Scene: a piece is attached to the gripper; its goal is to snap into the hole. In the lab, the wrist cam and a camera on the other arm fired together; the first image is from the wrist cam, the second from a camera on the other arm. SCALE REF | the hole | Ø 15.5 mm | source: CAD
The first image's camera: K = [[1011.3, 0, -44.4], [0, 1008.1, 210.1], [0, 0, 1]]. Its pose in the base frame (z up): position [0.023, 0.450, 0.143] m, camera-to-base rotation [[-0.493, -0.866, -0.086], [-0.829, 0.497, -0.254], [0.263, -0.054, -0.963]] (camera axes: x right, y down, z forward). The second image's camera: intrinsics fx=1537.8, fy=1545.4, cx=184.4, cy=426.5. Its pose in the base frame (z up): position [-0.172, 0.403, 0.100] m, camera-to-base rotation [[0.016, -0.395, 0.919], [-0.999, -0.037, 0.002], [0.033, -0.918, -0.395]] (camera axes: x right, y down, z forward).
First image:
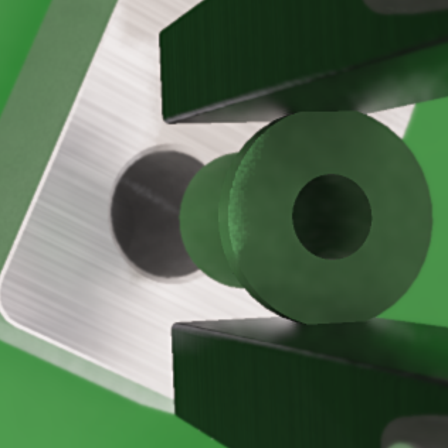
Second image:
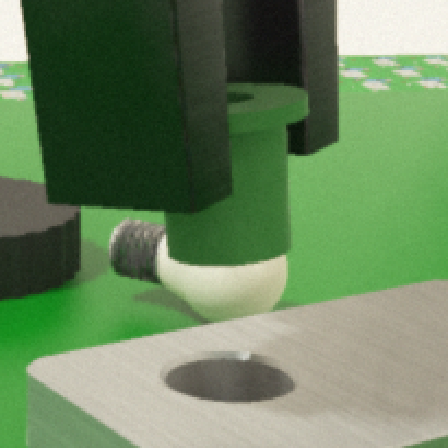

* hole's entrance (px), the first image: (173, 213)
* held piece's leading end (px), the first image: (244, 220)
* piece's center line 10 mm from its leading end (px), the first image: (292, 218)
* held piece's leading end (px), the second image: (229, 249)
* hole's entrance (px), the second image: (229, 375)
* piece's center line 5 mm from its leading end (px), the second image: (226, 206)
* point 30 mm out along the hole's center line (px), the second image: (241, 125)
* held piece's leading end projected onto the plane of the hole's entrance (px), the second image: (223, 379)
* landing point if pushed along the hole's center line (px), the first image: (172, 226)
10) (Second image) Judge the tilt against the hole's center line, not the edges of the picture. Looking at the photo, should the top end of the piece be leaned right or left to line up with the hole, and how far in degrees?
Right, 6°
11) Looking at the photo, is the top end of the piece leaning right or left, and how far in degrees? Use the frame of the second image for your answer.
Left, 6°
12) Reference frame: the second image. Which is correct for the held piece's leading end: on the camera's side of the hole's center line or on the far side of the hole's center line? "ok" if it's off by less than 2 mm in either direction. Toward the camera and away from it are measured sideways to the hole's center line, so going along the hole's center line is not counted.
ok
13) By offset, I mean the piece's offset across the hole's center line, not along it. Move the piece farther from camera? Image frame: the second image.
Yes
